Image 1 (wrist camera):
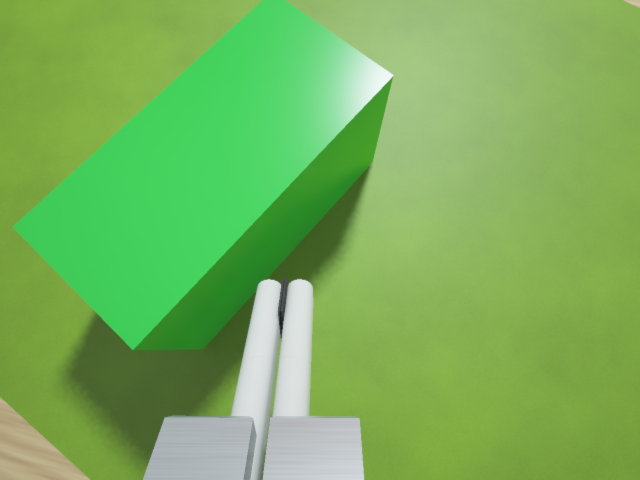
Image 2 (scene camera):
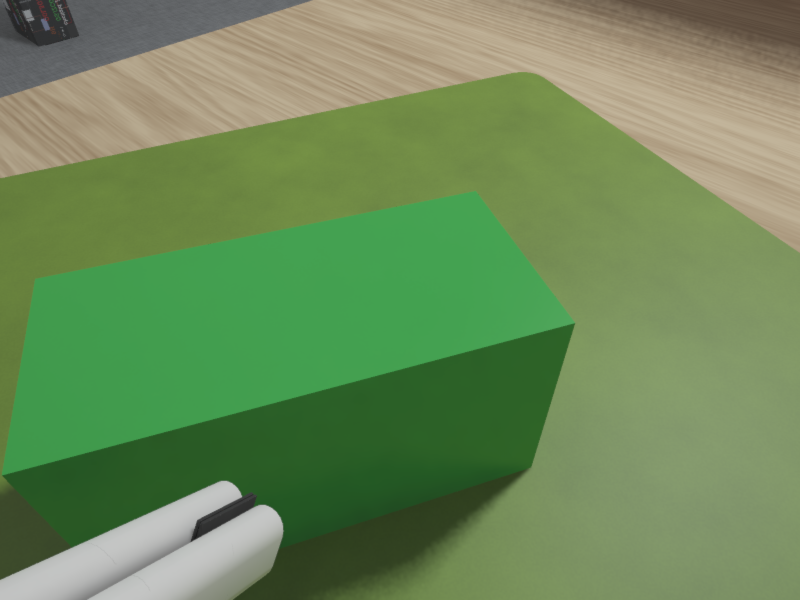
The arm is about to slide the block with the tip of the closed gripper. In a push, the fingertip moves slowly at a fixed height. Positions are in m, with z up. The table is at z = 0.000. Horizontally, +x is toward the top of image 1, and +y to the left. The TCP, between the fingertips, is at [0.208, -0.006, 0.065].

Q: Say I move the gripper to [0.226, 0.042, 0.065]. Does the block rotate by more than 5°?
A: Yes

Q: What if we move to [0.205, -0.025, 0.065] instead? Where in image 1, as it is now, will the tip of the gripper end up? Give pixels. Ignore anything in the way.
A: [346, 304]

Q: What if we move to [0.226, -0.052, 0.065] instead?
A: [424, 240]
